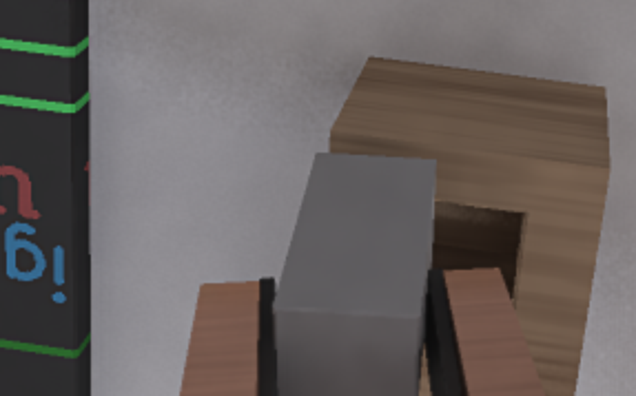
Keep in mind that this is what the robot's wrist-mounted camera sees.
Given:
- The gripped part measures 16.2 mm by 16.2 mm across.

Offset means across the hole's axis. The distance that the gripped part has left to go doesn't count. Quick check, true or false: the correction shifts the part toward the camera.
False
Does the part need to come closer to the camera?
No.
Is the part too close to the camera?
Yes.
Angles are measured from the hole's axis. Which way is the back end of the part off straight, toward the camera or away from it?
Away from the camera, by 6°.
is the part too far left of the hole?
yes
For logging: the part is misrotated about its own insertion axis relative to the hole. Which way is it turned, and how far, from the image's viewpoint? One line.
counterclockwise 2 degrees
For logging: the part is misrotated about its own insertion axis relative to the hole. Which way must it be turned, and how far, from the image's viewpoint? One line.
clockwise 2 degrees
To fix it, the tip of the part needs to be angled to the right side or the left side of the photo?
It needs to be angled to the right side.
